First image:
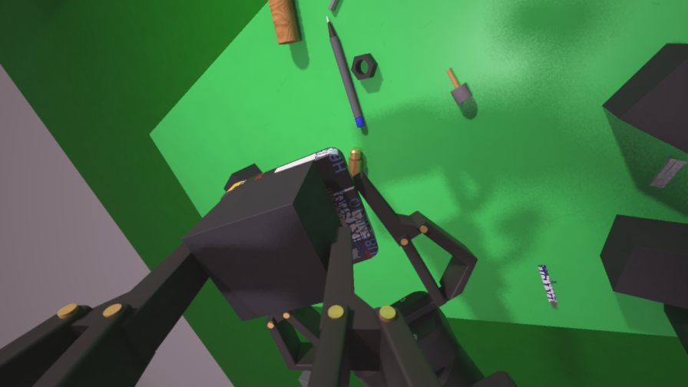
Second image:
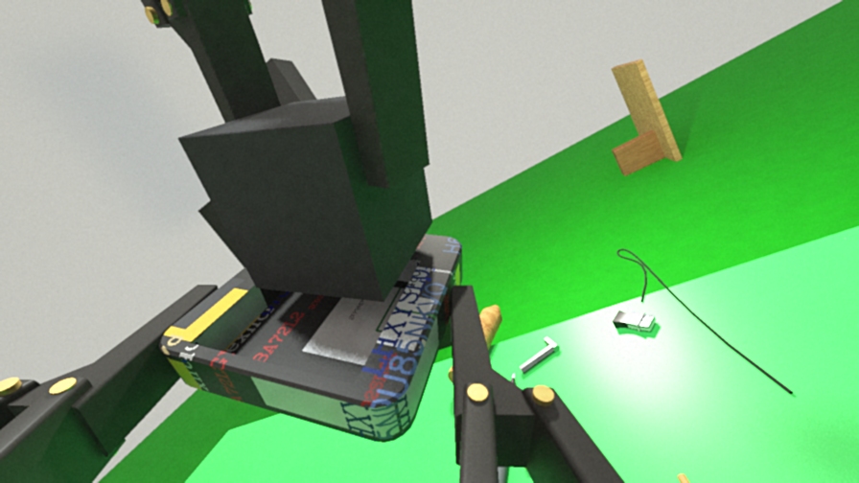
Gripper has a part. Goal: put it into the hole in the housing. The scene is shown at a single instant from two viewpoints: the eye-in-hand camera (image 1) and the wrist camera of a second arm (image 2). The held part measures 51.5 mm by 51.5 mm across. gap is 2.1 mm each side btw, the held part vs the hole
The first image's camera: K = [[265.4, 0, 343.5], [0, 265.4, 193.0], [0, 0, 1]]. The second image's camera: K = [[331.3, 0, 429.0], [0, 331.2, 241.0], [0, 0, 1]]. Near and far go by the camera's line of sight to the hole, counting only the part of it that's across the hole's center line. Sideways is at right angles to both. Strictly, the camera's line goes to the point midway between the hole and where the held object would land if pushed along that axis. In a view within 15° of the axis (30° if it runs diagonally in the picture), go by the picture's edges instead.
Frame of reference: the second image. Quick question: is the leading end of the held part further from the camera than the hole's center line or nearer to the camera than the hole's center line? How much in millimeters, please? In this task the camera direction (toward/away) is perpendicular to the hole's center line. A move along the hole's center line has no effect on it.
18.1 mm further
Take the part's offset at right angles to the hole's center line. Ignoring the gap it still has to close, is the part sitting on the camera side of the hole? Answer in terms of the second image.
No
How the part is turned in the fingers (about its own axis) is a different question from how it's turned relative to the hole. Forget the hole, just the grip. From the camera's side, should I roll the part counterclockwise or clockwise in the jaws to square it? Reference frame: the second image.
clockwise
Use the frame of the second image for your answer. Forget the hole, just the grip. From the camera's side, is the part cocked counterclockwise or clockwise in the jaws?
counterclockwise
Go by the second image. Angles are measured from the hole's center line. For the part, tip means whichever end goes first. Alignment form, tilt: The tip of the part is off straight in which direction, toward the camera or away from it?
The tip is off straight by 3° toward the camera.
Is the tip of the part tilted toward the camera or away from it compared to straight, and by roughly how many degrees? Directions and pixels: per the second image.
Toward the camera, 3°
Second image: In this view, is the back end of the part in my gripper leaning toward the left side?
Yes
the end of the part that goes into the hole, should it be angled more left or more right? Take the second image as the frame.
left
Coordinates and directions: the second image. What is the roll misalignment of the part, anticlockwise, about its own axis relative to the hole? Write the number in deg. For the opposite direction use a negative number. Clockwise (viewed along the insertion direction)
-1
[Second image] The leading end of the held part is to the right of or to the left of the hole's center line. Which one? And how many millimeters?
15.2 mm right
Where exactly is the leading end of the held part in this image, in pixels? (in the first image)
(292, 210)
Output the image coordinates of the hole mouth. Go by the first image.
(307, 238)
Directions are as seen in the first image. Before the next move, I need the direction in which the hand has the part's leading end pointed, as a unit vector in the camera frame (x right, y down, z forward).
[0.05, -0.43, 0.90]
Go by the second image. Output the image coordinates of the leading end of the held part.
(352, 252)
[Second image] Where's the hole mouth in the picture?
(319, 296)
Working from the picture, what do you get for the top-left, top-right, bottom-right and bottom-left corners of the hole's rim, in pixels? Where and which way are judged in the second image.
(189, 342), (300, 244), (421, 259), (353, 384)
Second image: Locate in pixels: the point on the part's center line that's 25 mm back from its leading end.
(334, 195)
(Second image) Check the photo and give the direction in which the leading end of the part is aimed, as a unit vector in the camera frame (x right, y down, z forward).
[0.14, 0.85, 0.51]
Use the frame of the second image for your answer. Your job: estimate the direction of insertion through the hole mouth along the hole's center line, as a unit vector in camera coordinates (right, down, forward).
[0.06, 0.84, 0.53]
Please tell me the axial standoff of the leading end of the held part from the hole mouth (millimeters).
2.4
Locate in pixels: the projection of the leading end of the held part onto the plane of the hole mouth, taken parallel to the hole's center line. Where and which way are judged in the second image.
(353, 257)
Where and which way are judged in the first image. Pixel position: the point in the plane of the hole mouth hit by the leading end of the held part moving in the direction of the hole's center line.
(292, 208)
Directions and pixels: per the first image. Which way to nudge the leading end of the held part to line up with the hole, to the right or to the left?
right
